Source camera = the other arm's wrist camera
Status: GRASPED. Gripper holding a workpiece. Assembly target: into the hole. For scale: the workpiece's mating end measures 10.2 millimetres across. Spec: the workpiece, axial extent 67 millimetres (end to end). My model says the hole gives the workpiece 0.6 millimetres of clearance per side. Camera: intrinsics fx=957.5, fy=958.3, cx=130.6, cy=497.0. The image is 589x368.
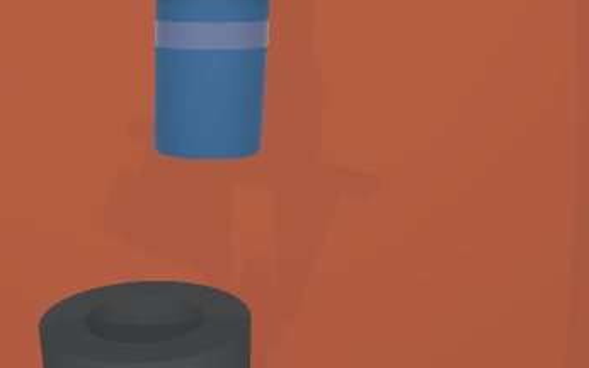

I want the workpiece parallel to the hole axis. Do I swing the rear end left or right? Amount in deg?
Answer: left, 3°

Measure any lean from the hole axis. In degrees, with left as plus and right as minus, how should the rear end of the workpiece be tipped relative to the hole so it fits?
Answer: +3°

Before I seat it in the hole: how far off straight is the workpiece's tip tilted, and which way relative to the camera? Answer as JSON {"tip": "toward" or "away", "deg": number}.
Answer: {"tip": "toward", "deg": 4}

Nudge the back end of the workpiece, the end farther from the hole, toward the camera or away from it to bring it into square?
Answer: Toward the camera

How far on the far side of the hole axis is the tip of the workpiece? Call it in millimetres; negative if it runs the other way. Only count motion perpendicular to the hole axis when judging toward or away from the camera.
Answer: +10
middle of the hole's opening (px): (144, 318)
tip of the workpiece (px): (207, 150)
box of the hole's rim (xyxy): [84, 296, 204, 342]
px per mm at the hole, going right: 10.6
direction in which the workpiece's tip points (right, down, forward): [0.00, 0.88, 0.48]
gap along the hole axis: 13 mm
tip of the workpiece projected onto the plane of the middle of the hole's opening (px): (208, 278)
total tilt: 5°
